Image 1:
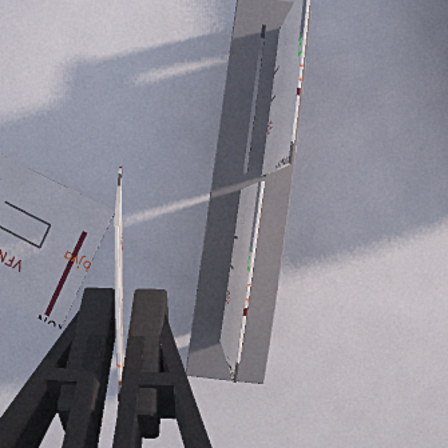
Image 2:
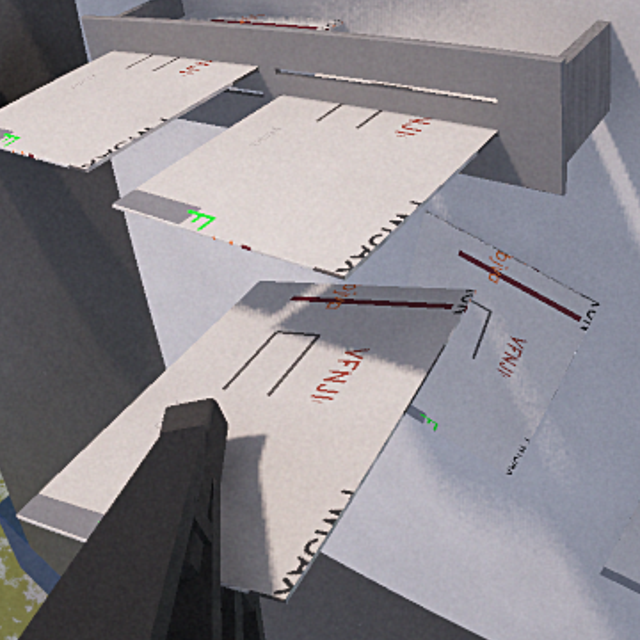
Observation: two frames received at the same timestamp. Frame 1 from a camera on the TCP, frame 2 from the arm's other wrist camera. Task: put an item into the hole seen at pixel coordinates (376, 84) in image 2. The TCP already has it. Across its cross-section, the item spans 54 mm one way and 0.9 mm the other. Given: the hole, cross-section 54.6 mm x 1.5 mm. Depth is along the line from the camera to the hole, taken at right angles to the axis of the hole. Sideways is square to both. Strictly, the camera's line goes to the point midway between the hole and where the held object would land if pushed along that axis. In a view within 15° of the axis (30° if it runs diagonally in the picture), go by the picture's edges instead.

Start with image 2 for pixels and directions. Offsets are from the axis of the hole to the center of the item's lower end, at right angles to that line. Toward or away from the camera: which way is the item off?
Away from the camera
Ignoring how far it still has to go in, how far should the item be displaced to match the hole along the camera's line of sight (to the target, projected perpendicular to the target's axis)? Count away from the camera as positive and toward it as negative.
-31.9 mm
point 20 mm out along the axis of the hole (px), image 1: (258, 274)
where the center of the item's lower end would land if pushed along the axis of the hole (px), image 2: (389, 259)
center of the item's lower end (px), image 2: (361, 286)
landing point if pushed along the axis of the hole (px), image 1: (124, 244)
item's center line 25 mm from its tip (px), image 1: (120, 269)
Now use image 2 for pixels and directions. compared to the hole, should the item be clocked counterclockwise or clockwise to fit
clockwise
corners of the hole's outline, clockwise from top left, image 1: (259, 192), (263, 193), (242, 343), (238, 342)
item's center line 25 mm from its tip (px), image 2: (312, 346)
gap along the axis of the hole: 0.0116 m
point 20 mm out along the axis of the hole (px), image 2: (319, 124)
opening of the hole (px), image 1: (251, 268)
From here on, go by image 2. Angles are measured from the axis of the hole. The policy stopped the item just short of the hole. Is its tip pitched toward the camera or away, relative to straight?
Its tip is pitched away from the camera.
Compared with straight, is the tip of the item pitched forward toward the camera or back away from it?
The tip is pitched back away from the camera.
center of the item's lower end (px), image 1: (120, 246)
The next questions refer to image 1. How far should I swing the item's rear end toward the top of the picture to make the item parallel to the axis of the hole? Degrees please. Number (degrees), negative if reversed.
+12.0
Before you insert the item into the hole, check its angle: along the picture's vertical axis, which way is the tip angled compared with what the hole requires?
Up
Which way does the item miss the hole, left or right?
left
